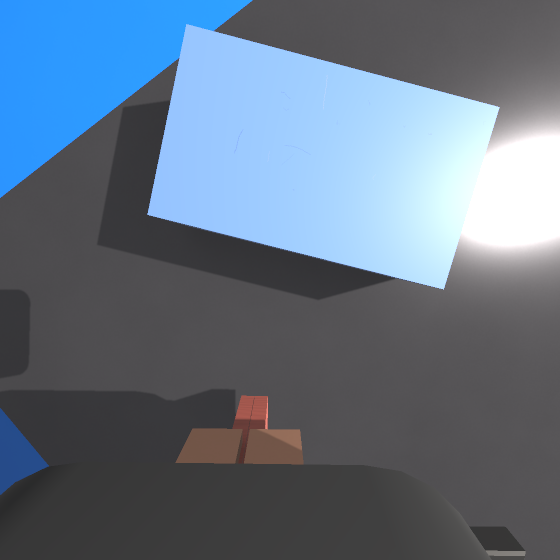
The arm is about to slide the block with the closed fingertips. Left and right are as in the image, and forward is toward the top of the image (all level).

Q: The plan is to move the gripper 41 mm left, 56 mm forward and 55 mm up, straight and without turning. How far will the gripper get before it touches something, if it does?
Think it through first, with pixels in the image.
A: Path of the gripper's tip: (254, 417) to (27, 308)
Height above the table: 15 mm to 70 mm
Nothing is in the way.
Answer: All the way

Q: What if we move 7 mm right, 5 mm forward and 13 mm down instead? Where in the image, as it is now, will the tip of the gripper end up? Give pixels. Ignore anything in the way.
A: (272, 390)

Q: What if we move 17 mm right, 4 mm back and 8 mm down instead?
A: (296, 415)
